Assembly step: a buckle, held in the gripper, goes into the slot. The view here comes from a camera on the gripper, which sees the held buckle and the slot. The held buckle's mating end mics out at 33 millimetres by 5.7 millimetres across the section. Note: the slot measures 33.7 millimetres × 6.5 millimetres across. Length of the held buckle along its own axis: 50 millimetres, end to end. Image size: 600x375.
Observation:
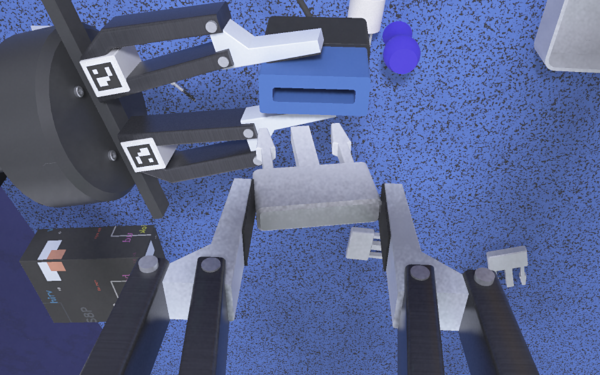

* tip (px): [299, 132]
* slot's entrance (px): [313, 95]
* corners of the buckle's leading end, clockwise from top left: [258, 128], [340, 122], [339, 136], [259, 142]
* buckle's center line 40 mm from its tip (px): [315, 196]
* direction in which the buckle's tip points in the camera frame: [-0.12, -0.57, 0.81]
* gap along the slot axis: 29.8 mm
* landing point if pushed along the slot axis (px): [303, 93]
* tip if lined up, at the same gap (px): [311, 134]
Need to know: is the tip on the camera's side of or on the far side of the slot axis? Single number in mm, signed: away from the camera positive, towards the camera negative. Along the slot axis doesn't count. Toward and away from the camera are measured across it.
-0.5
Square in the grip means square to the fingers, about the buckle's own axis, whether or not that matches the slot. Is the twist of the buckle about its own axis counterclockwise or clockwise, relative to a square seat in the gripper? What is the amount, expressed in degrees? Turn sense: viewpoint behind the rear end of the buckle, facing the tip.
counterclockwise, 1°
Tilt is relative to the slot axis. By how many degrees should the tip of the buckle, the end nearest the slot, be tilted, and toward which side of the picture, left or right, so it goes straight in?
9° to the right
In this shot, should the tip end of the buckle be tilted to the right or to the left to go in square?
It should be tilted to the right.
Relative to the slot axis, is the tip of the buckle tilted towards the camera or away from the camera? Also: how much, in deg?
away, 3°
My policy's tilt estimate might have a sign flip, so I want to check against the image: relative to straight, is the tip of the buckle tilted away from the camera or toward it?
The tip is tilted away from the camera.
